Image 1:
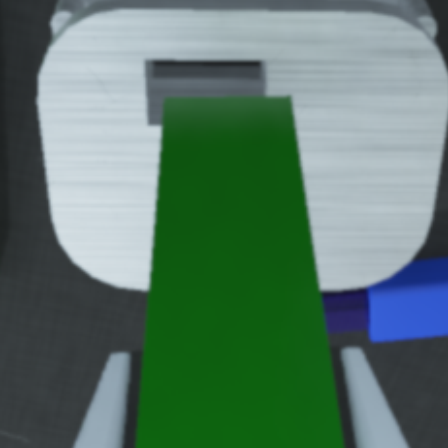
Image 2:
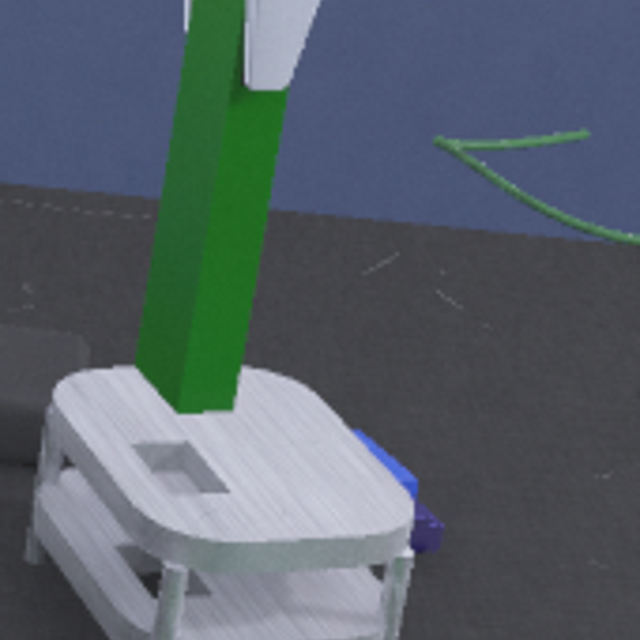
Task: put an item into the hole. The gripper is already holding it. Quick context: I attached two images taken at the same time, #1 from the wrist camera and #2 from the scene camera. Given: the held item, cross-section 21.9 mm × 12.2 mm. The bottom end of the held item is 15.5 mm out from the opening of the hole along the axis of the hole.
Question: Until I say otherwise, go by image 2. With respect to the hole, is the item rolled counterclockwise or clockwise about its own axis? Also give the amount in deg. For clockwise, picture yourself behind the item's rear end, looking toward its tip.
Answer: counterclockwise, 1°

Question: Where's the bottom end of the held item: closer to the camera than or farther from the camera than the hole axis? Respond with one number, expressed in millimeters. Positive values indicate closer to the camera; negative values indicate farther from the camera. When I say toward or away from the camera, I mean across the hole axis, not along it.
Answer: -3.4

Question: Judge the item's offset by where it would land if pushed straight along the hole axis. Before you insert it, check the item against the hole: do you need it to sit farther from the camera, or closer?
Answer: Closer

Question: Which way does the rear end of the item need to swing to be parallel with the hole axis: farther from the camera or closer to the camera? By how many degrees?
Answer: 0°

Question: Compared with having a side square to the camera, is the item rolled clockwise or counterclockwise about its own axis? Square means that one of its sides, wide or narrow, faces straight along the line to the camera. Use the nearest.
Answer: counterclockwise

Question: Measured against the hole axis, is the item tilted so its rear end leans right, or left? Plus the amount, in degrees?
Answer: 0°

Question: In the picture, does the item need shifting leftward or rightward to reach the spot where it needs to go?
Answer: It needs shifting rightward.
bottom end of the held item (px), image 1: (228, 129)
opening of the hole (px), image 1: (206, 94)
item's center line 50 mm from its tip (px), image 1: (233, 290)
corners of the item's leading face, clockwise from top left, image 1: (163, 97), (291, 95), (289, 160), (168, 162)
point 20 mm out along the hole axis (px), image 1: (206, 142)
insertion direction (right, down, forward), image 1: [-0.04, -0.66, 0.75]
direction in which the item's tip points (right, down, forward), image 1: [-0.04, -0.66, 0.75]
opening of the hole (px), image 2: (179, 467)
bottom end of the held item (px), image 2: (183, 388)
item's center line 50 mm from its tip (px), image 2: (222, 154)
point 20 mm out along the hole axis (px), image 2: (195, 376)
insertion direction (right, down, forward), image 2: [-0.17, 0.93, 0.32]
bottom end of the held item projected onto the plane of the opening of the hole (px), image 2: (171, 459)
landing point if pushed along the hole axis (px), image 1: (227, 93)

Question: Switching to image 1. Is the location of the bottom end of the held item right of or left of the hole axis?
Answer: right

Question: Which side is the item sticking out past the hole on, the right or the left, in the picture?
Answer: right
